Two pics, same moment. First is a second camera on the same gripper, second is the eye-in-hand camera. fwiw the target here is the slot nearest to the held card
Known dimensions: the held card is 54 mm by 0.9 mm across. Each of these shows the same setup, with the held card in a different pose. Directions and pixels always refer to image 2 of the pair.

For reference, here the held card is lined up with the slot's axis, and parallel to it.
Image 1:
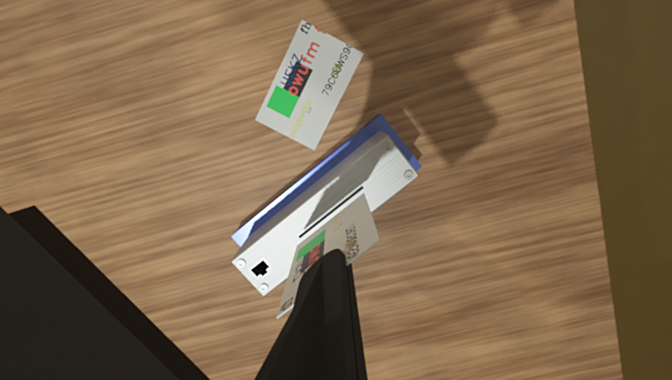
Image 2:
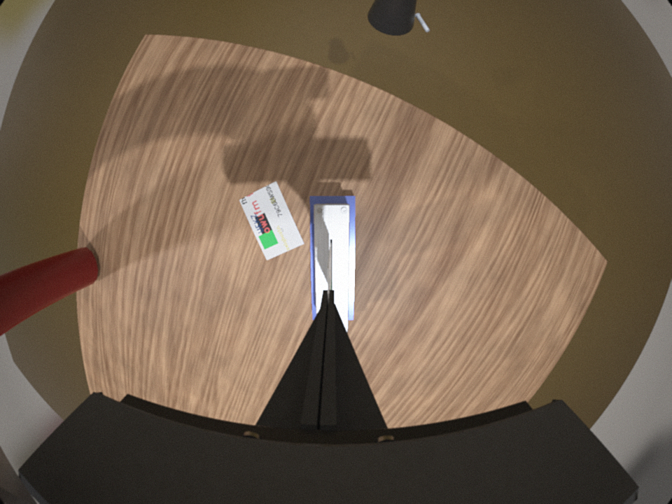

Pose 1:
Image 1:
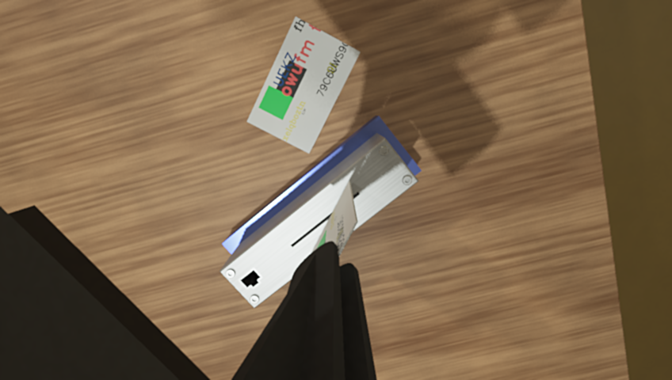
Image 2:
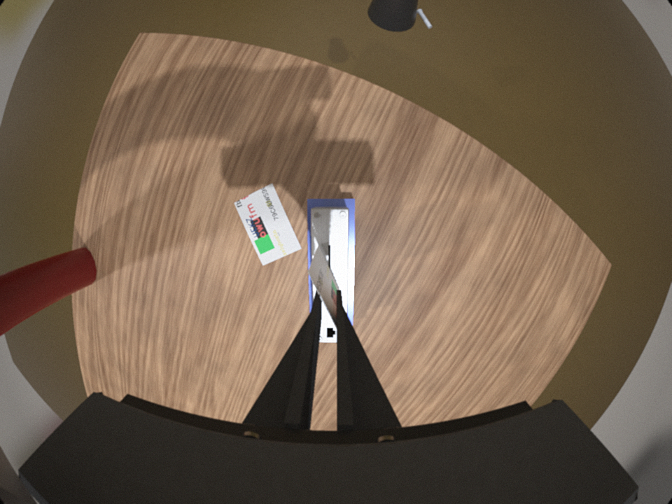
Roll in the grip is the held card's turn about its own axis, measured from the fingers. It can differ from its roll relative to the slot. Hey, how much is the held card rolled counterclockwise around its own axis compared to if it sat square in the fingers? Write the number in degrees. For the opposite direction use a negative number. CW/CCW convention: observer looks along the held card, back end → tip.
24.0

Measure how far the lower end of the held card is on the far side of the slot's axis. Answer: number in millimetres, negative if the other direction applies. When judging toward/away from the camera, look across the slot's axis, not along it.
-3.4
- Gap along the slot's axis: 2.7 mm

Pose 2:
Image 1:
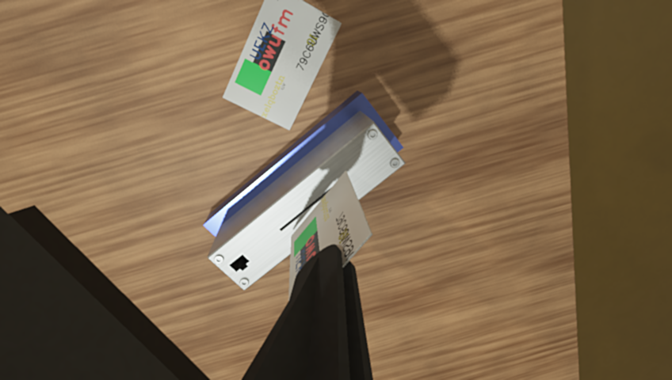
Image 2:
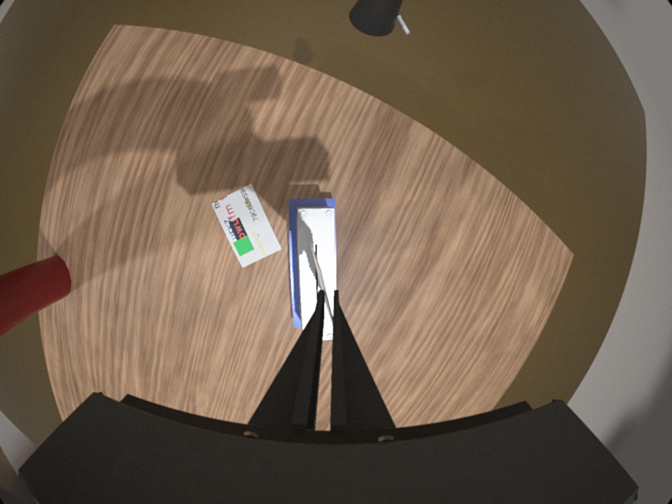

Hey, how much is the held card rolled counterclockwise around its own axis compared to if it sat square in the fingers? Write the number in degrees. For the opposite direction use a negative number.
11.9

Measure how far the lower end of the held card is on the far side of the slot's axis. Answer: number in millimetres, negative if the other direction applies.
-3.2
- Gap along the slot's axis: 6.1 mm

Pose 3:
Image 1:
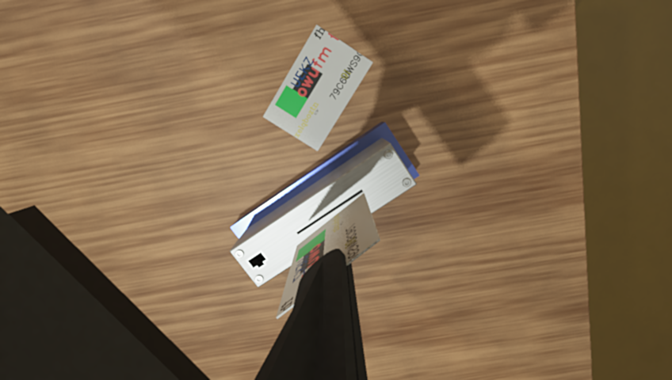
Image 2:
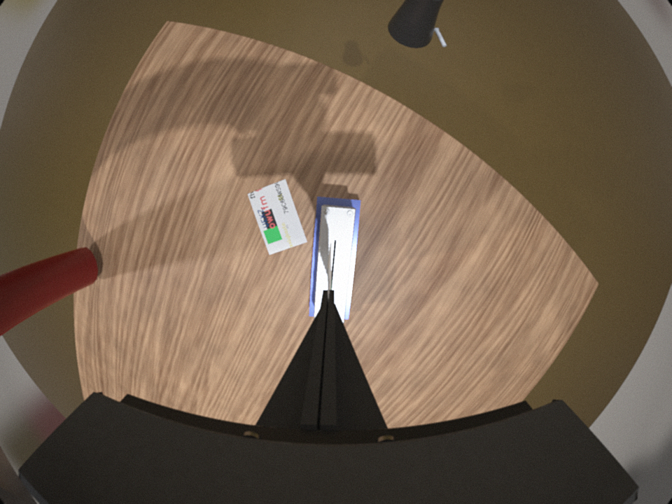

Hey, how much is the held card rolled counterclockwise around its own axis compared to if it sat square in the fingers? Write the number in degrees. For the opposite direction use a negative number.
0.0

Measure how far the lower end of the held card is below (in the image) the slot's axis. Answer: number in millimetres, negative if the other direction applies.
-2.6

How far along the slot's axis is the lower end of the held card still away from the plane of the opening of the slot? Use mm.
Hard to tell from this far: roughly 5 to 32 mm. A closer look would help.
